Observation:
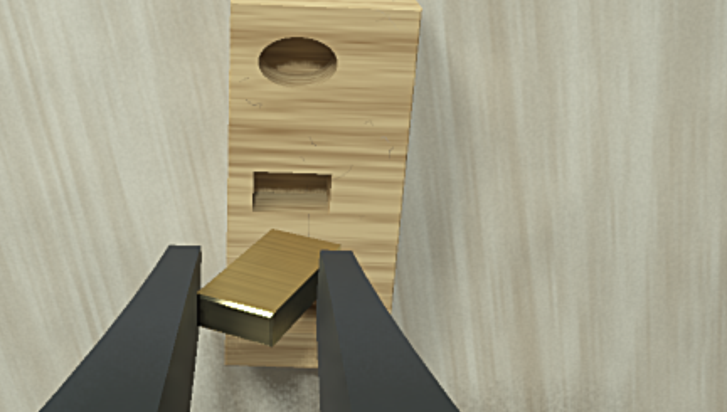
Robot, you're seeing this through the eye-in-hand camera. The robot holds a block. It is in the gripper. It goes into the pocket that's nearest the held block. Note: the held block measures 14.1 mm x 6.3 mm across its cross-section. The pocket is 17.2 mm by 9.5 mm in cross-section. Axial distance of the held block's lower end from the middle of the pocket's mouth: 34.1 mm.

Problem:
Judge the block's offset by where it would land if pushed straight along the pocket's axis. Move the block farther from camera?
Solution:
Yes

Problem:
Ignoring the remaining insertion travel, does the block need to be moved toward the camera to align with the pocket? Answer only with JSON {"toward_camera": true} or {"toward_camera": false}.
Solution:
{"toward_camera": false}
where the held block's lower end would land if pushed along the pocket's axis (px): (301, 186)
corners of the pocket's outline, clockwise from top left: (253, 171), (332, 174), (329, 214), (252, 211)
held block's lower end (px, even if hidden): (306, 250)
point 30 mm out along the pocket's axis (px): (294, 249)

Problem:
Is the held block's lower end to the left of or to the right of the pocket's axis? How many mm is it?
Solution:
right, 2 mm
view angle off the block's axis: 34°

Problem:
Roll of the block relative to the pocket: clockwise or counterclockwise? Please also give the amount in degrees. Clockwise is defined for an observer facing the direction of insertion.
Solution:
0°
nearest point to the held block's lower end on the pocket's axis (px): (294, 258)
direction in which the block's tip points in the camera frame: [0.43, -0.40, 0.81]
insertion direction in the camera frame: [0.00, -0.43, 0.90]
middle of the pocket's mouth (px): (291, 192)

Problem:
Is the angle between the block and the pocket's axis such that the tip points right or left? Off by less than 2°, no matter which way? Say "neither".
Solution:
right
